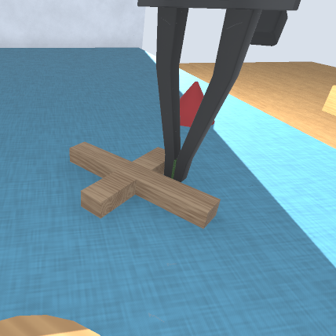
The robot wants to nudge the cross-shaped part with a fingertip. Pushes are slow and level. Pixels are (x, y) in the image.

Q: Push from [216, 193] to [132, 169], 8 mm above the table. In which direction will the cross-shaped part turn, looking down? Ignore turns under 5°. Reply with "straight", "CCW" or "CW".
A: CCW
